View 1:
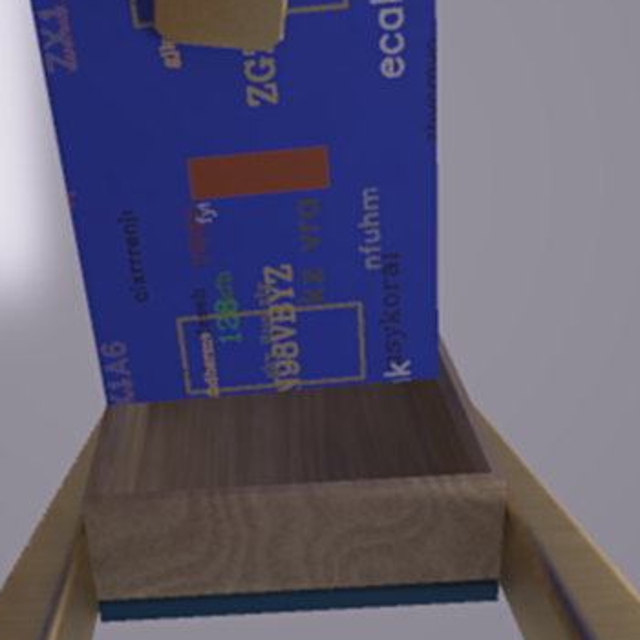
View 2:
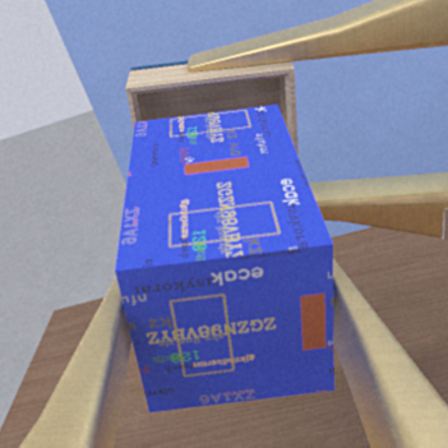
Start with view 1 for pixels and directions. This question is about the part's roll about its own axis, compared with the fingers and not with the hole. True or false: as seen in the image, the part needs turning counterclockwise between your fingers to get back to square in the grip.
False

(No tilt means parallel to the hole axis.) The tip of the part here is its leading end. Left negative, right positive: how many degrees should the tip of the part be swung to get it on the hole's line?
-2°

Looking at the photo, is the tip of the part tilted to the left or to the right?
To the right.

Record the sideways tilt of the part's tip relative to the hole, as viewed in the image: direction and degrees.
Right, 2°

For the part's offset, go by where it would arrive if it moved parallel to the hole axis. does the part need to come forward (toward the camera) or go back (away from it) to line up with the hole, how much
forward, 2.9 mm

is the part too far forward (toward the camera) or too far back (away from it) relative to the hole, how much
too far back, 2.9 mm

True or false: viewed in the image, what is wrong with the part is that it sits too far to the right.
False

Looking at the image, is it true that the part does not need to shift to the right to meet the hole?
No
